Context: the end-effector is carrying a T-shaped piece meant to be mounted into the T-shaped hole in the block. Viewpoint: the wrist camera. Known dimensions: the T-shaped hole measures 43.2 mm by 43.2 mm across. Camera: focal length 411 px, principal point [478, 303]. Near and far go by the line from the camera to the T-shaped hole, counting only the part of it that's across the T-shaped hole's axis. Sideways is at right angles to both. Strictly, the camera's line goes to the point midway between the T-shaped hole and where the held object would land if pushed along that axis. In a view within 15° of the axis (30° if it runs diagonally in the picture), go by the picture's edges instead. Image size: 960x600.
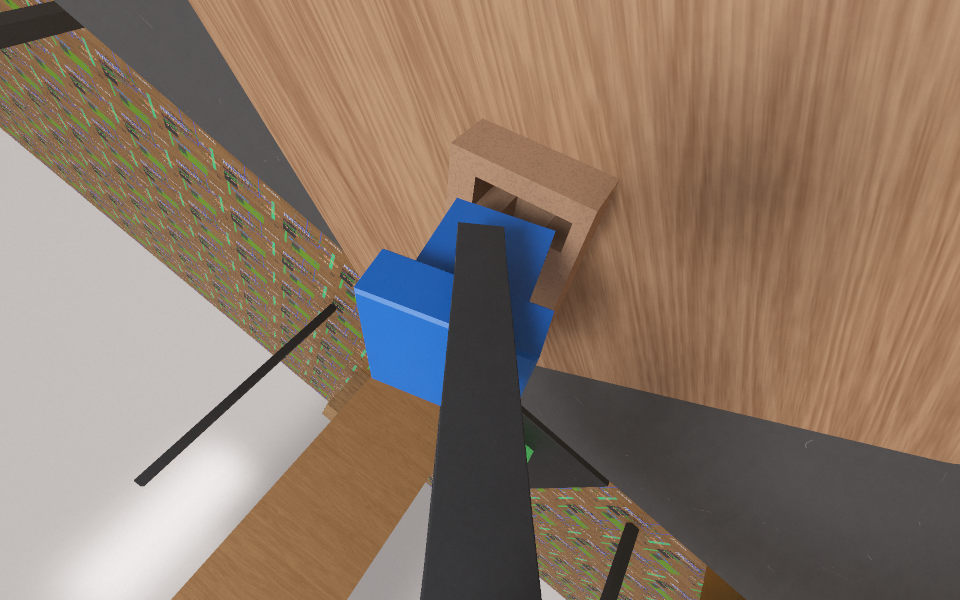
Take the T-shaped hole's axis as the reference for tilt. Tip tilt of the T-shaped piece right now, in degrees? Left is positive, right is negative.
+11°
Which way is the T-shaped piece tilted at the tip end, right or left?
Left
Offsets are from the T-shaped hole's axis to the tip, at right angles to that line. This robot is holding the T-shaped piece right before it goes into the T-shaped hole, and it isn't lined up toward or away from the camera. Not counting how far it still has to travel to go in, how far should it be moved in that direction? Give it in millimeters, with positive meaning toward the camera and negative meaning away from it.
-2.1 mm
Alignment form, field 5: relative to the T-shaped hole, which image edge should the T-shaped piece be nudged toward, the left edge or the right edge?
Right edge
